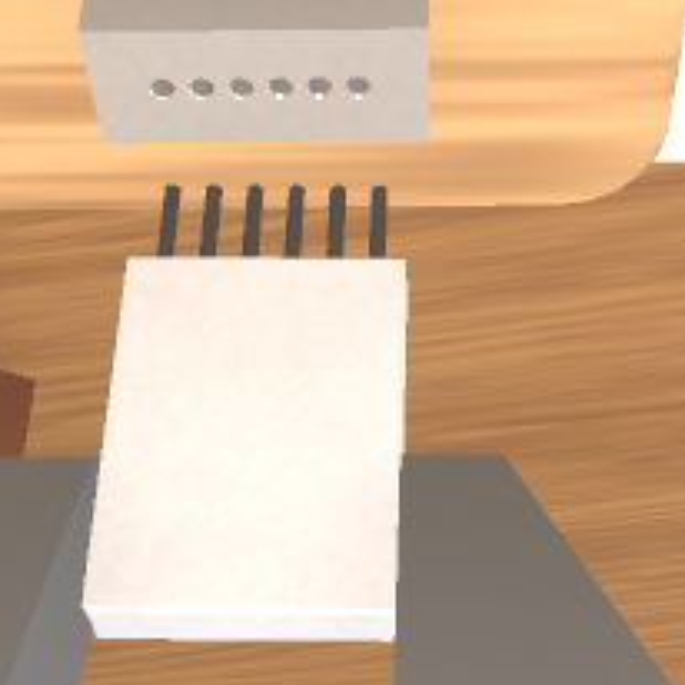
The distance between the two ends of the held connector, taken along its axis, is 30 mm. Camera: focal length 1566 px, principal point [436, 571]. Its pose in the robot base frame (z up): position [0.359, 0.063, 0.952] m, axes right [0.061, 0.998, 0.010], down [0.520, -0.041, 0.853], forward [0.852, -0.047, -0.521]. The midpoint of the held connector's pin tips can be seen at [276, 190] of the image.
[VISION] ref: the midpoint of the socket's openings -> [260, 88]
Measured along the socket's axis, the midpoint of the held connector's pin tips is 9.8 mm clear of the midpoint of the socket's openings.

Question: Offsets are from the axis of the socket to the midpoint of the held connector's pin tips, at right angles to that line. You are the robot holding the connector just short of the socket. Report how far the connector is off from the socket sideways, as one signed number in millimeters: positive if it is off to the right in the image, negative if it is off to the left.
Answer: +1.4 mm
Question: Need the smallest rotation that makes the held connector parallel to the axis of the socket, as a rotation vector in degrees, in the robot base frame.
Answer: [-1, -3, 0]
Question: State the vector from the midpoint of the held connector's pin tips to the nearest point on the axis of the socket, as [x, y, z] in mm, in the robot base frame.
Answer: [0.6, -1.6, 0.0]
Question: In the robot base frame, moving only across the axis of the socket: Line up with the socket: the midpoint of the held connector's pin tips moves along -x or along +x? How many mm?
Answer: 0.6 mm +x
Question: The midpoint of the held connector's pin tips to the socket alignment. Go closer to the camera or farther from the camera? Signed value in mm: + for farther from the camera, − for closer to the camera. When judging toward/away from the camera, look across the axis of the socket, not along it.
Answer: 0.9
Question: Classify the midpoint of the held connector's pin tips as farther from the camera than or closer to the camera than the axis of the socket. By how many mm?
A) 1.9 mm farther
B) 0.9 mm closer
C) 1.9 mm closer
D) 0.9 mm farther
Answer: B
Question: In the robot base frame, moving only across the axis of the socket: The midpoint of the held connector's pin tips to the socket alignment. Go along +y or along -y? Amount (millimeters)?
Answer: 1.6 mm -y
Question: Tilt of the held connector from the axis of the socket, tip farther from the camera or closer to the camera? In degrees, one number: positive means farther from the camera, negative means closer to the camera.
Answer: -3
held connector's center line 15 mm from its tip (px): [260, 392]
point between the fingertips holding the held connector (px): [253, 502]
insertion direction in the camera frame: [-0.01, -0.85, 0.52]
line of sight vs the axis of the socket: 42 degrees
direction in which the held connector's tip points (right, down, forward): [0.01, -0.88, 0.48]
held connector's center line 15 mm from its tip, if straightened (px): [264, 383]
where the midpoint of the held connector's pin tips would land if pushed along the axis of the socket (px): [282, 79]
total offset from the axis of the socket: 1.7 mm
